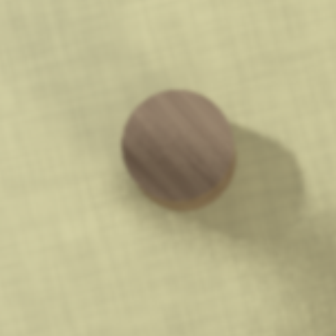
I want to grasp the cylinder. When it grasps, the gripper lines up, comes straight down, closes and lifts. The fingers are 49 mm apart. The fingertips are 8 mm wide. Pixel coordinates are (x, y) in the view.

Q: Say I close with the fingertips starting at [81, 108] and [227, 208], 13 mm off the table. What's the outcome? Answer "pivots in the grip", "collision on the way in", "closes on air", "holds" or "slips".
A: holds
